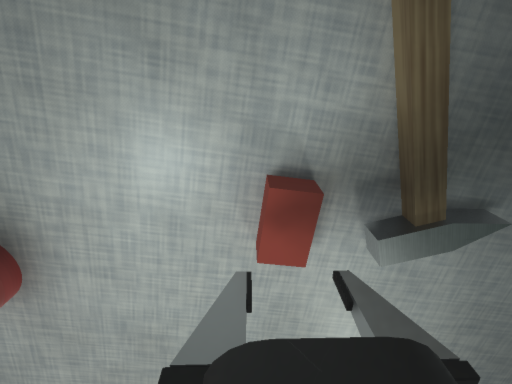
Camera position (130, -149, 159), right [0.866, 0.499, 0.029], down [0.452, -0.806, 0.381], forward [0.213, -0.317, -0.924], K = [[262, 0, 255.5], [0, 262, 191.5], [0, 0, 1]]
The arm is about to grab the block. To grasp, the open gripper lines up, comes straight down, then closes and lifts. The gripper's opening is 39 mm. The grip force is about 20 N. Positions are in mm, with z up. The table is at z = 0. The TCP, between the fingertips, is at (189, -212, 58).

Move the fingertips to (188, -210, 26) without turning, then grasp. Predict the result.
The fingers miss it, and close on air.

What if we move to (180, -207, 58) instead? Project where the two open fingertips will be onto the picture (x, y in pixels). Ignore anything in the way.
(238, 259) and (321, 258)

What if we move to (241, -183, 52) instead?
(368, 265) and (443, 264)

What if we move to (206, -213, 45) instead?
(276, 271) and (348, 270)

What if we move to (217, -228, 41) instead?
(279, 292) and (345, 291)

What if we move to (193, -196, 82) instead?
(281, 290) and (383, 288)

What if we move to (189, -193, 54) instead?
(271, 240) and (353, 239)

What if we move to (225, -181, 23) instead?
(328, 220) and (392, 220)
